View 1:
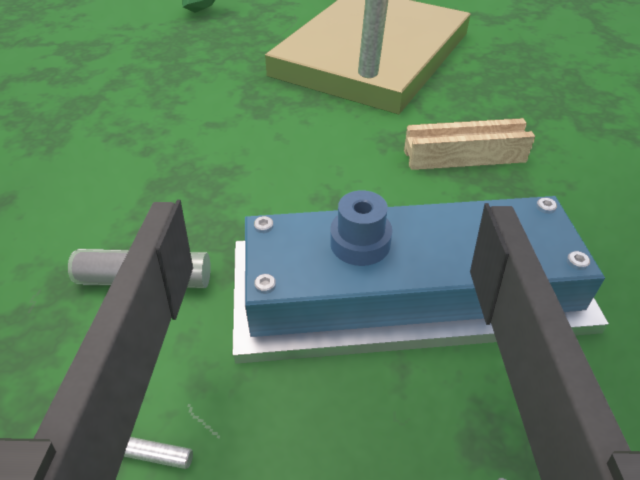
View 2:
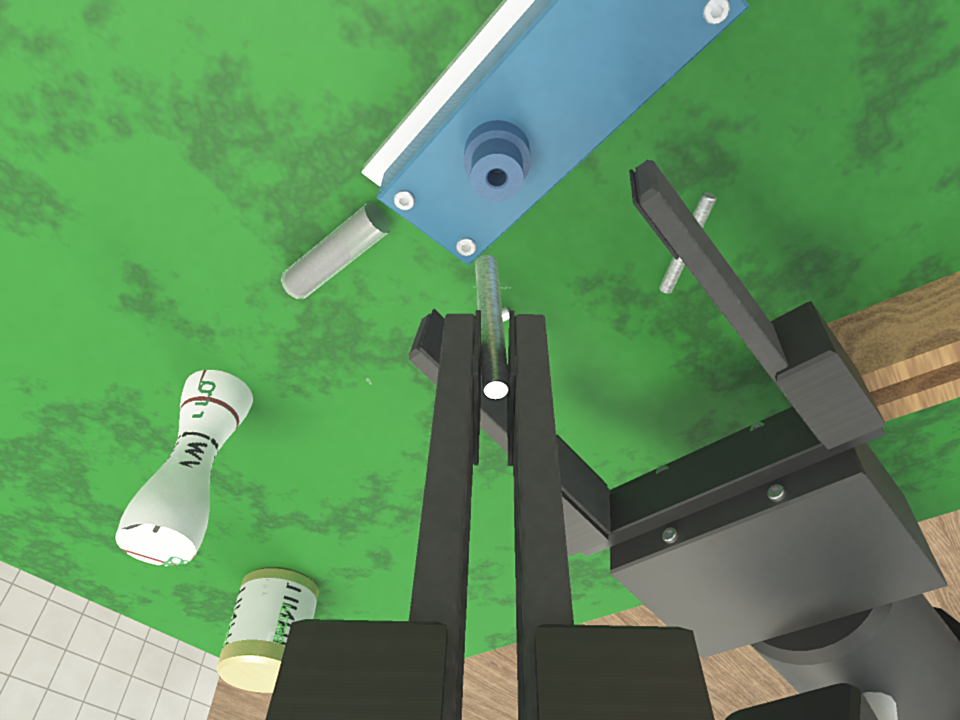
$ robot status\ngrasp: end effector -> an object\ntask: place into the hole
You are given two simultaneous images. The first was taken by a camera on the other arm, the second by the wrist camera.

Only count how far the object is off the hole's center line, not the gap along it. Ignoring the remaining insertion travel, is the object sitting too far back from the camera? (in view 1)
Yes.
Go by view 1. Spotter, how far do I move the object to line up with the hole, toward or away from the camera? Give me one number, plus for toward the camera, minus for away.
+2 mm
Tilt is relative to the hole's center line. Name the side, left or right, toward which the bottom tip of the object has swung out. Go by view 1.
left
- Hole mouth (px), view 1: (362, 206)
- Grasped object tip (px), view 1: (367, 73)
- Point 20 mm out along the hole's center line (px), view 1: (367, 143)
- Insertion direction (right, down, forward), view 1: [0.01, 0.70, 0.72]
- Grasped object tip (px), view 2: (486, 263)
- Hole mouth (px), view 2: (496, 178)
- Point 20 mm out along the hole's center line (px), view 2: (496, 223)
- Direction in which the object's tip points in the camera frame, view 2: [-0.04, -0.68, 0.73]
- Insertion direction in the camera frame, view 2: [0.02, -0.69, 0.73]
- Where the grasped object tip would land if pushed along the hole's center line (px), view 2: (488, 174)
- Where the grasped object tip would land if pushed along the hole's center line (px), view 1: (359, 201)
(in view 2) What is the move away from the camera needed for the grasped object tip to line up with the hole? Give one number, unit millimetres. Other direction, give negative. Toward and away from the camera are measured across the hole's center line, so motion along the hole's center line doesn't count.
1
